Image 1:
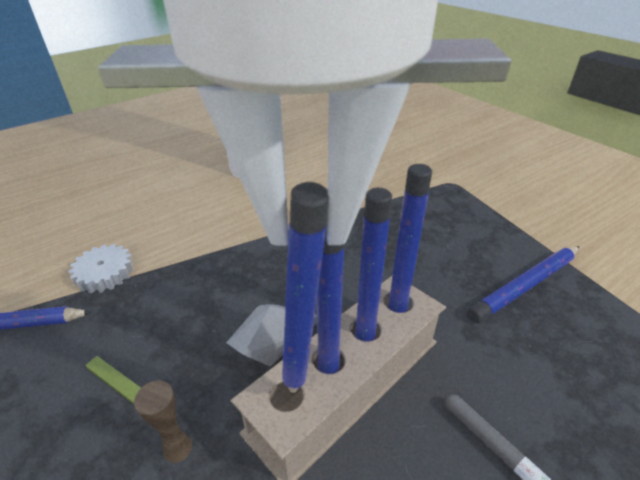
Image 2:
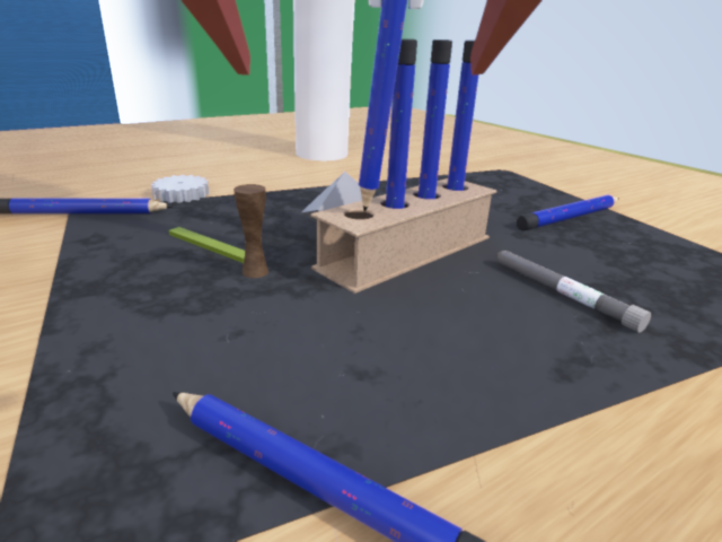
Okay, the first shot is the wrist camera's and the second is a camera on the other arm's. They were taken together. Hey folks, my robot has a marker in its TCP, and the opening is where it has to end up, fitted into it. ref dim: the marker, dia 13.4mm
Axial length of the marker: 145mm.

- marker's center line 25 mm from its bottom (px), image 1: (294,370)
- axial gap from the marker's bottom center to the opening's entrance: 2 mm
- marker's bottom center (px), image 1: (292,392)
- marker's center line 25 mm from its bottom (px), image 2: (369,175)
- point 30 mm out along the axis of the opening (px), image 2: (360,169)
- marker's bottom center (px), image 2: (364,211)
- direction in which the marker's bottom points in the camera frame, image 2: [-0.12, 0.85, 0.52]
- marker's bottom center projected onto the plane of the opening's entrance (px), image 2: (364,214)
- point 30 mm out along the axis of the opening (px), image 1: (283,364)
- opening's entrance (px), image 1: (286,394)
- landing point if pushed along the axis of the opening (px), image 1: (292,394)
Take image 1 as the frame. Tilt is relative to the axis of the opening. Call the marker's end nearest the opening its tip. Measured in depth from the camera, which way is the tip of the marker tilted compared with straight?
Away from the camera
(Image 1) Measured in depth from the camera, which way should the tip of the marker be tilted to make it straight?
Toward the camera
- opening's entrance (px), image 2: (358,213)
